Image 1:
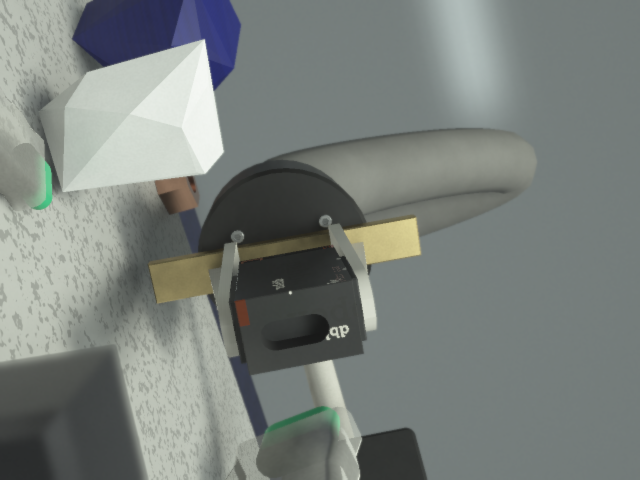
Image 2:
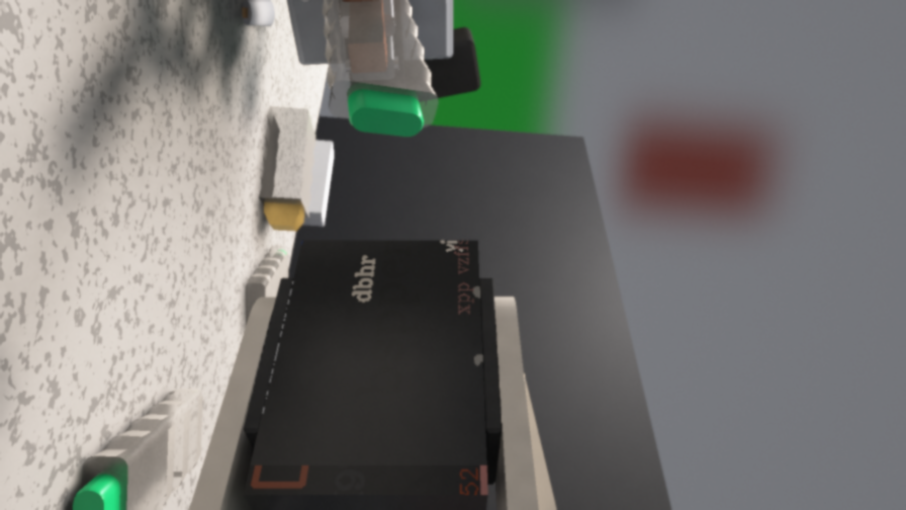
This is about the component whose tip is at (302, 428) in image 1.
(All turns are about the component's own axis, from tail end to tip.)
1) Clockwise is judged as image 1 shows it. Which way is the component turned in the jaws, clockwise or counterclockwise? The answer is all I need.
Counterclockwise
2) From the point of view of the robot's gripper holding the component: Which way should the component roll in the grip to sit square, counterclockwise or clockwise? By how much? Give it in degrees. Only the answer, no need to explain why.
Clockwise, 15 deg
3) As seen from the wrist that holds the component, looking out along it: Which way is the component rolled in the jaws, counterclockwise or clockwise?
Counterclockwise
